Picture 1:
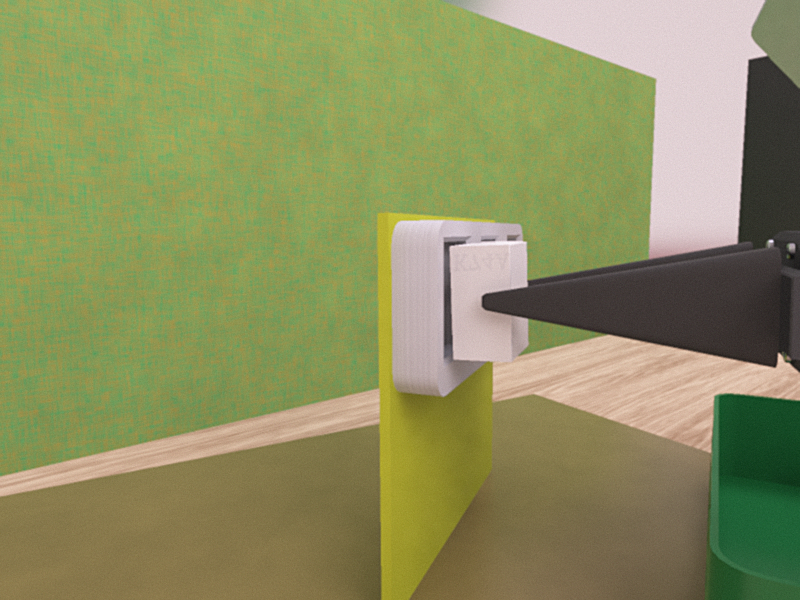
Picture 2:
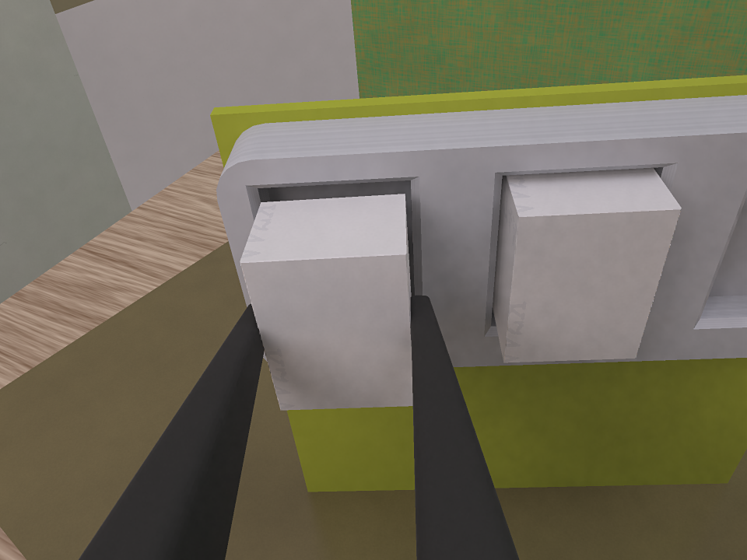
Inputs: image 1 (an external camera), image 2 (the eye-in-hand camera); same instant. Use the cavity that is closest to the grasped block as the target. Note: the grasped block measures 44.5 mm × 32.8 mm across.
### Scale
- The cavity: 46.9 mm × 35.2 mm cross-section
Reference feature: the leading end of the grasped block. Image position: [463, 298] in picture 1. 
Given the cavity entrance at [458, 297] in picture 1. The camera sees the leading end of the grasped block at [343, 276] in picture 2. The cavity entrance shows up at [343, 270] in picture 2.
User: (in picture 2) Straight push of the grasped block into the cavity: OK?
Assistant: Yes. It's lined up and straight, so guide it straight in.
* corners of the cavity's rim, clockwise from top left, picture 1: [445, 242], [470, 240], [469, 345], [445, 361]
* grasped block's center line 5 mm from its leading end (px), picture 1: [475, 298]
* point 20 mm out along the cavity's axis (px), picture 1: [506, 299]
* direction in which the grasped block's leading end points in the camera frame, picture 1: [-0.92, -0.01, 0.39]
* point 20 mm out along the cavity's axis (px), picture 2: [338, 325]
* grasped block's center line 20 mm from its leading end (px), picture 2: [337, 330]
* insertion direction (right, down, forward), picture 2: [0.02, -0.64, 0.77]
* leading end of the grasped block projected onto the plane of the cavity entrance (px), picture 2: [344, 270]
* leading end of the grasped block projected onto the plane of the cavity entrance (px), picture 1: [458, 298]
